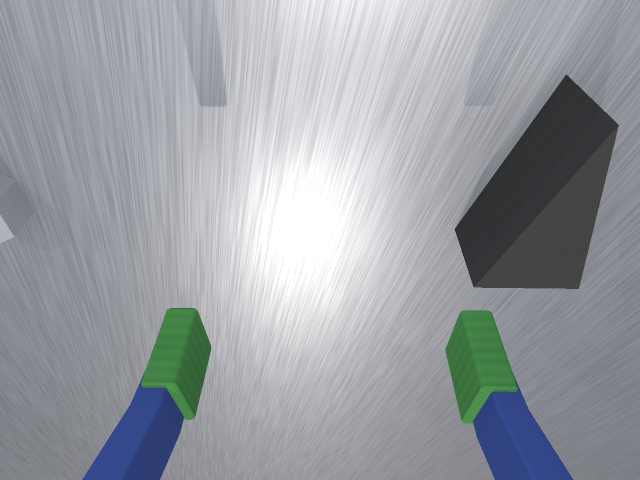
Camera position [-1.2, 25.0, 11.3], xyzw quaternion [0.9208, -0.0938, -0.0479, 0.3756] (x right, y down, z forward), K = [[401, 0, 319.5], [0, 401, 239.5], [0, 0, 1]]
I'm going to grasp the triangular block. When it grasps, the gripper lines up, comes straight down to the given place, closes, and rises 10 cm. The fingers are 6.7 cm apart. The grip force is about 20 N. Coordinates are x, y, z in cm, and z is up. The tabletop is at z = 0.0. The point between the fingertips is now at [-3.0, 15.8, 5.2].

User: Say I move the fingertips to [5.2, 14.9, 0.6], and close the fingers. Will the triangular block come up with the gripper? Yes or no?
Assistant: Yes
